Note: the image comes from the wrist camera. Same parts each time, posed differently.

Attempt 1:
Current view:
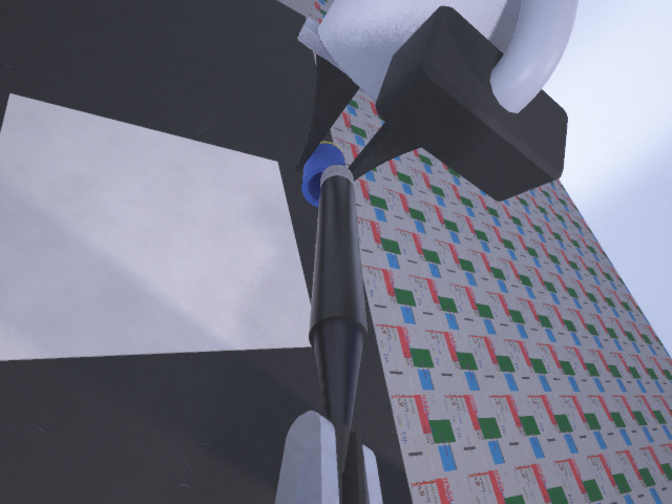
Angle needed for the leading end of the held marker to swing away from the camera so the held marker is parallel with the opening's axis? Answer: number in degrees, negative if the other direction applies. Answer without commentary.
-3

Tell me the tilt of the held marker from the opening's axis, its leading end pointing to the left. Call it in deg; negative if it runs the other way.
-1
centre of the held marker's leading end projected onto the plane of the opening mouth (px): [337, 178]

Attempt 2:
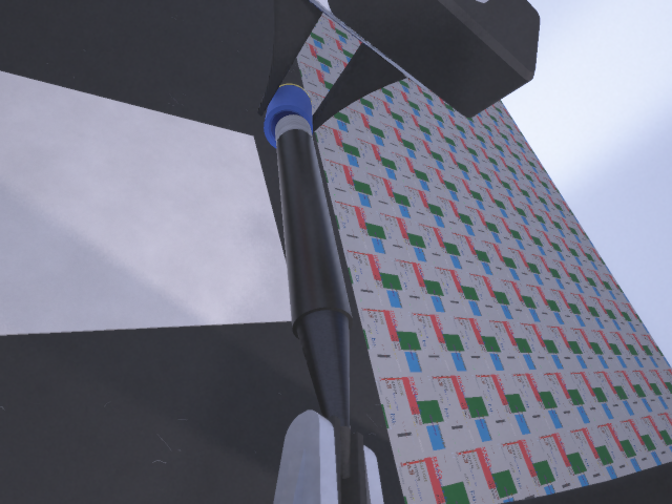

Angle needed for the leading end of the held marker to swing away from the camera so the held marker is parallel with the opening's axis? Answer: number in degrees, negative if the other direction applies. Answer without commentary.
6

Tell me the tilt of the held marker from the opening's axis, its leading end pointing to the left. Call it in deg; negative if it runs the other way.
6
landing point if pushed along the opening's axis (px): [293, 124]

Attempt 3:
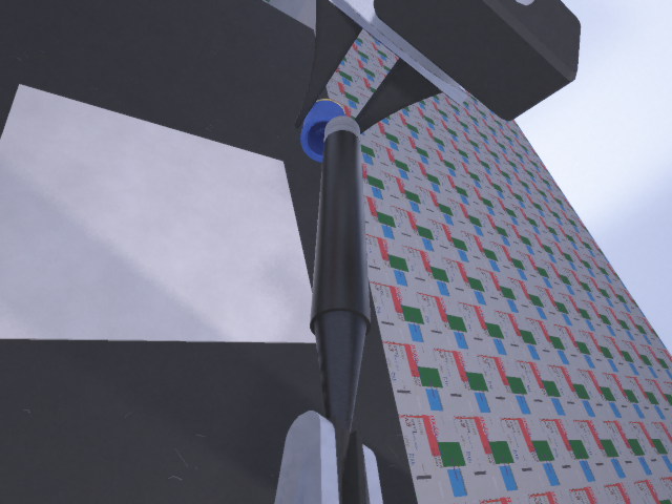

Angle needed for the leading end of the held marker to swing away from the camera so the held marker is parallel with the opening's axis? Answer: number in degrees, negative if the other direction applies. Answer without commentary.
11

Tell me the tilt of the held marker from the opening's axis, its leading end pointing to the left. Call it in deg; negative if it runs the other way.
-1
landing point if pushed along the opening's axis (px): [342, 125]

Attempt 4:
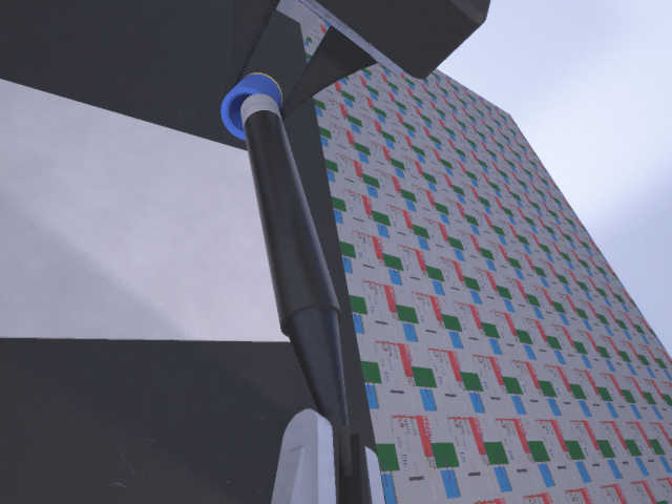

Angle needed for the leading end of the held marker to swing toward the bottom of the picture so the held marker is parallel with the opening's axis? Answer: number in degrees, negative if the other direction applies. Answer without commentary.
15

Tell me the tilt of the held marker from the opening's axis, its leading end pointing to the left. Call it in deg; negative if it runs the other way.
14
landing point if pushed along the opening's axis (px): [260, 108]
